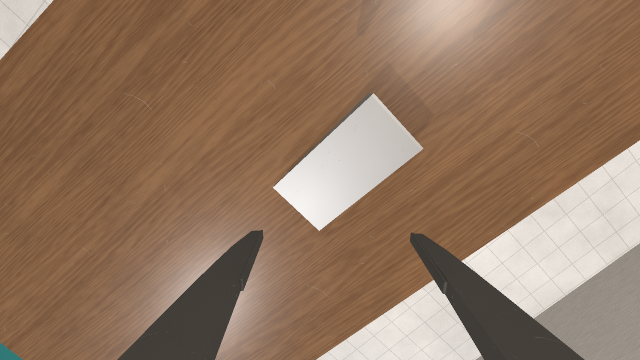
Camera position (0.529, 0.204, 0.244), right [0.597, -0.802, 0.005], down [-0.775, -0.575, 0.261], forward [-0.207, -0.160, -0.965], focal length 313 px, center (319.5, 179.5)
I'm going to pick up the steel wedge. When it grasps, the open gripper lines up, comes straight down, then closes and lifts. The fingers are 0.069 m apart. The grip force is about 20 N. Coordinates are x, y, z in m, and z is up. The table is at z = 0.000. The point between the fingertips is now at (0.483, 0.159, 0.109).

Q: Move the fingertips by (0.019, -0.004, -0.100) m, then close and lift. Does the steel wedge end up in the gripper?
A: No.
